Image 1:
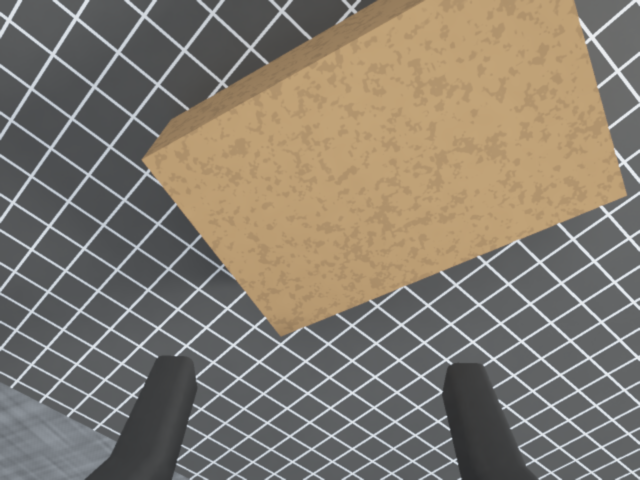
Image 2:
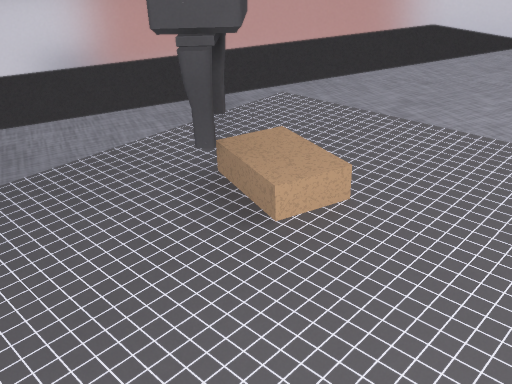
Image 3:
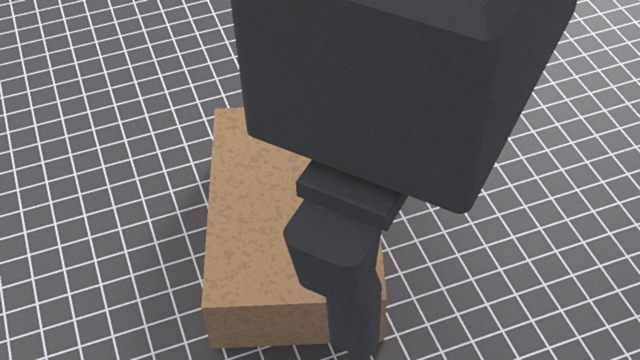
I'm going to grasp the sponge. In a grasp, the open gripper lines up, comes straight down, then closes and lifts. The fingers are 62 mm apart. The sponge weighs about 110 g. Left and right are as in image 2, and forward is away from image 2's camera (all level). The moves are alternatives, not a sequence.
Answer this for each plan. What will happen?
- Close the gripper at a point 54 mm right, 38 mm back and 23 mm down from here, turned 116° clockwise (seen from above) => A finger hits the sponge on the way in.
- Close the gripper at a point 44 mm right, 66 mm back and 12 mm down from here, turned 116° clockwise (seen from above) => The fingers miss it, and close on air.
